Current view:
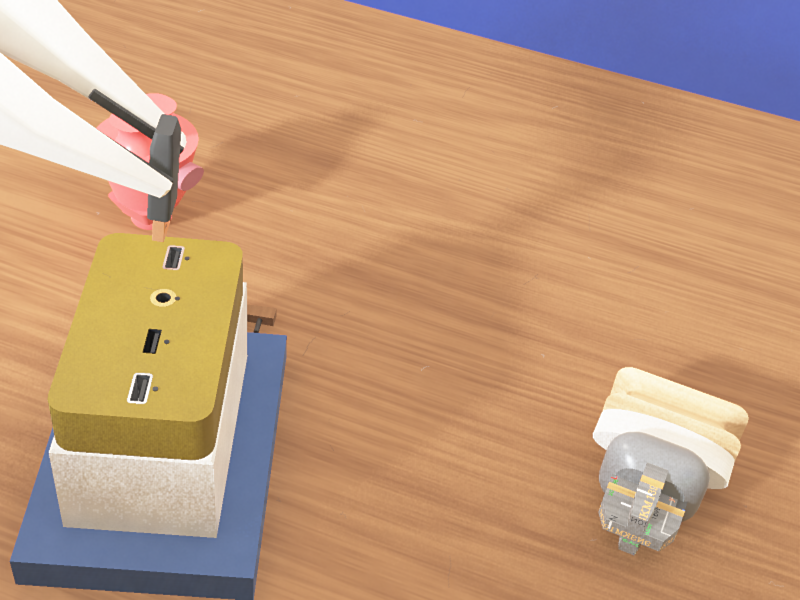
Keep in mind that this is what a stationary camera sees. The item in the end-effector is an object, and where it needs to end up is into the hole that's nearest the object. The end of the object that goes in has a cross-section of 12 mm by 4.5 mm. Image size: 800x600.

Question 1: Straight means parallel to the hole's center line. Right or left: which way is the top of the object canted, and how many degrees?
Right, 5 degrees

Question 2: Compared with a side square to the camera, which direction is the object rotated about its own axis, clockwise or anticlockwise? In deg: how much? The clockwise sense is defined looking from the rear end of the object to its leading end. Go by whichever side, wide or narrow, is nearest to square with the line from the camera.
9 deg clockwise

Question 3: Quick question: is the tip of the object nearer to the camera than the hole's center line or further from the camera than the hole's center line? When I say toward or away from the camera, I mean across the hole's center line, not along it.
Further

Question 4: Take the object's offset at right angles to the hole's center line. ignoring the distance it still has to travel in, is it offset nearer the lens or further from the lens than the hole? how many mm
further from the lens, 1.7 mm

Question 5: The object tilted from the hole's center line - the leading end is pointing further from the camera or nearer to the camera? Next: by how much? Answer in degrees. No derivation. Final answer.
1 deg further

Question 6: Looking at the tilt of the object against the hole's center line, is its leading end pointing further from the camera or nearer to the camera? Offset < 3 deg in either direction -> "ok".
ok

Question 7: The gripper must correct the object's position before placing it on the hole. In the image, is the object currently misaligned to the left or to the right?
To the left

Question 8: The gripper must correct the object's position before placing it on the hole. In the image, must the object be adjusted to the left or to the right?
To the right
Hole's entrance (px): (173, 257)
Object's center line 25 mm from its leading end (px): (163, 180)
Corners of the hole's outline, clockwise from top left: (170, 246), (182, 247), (177, 268), (164, 267)
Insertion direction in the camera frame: [-0.09, 0.72, 0.68]
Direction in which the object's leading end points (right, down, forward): [-0.18, 0.71, 0.68]
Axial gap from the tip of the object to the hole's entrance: 12.1 mm
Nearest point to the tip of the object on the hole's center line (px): (172, 233)
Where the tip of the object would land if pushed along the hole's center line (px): (162, 255)
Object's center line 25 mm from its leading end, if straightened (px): (157, 179)
